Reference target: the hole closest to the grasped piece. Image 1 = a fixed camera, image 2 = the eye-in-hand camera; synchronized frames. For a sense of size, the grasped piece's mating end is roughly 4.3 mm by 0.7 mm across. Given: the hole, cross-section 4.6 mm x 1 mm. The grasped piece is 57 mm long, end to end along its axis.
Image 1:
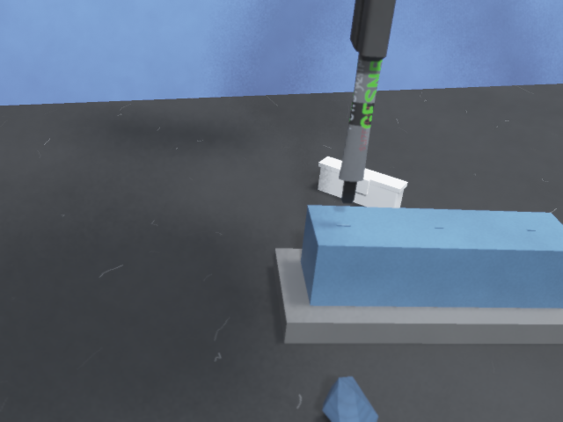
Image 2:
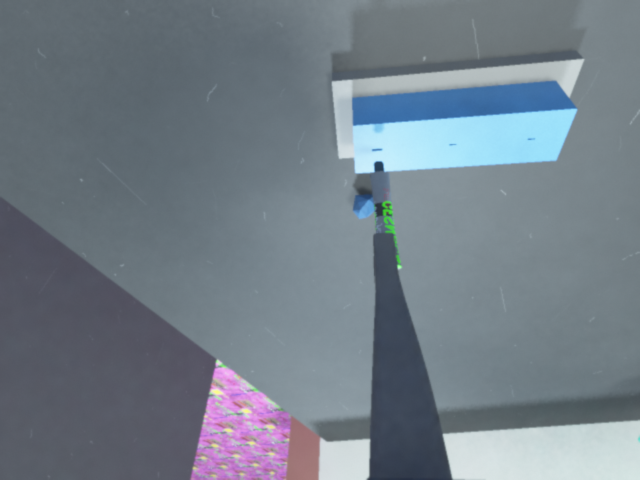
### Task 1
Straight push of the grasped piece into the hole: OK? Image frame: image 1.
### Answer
Yes. It's lined up and straight, so push it straight in.
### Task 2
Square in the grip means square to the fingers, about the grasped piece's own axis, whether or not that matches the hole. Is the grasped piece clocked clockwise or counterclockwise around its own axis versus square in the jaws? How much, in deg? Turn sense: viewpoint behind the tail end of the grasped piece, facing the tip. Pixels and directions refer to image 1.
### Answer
Can't tell exactly from this view: probably between 15.0 deg clockwise and 14.0 deg counterclockwise. A closer look or another angle would help.
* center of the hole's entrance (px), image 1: (343, 225)
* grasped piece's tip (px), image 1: (347, 203)
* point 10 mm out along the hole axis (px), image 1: (347, 198)
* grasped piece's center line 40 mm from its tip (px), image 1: (366, 82)
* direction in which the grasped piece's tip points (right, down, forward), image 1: [-0.09, 0.87, 0.49]
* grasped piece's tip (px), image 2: (378, 161)
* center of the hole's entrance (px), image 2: (377, 149)
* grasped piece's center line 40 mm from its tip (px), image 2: (385, 229)
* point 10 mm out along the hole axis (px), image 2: (378, 163)
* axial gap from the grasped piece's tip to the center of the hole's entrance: 8.3 mm
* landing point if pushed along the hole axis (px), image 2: (377, 149)
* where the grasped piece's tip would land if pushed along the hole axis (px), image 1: (343, 225)
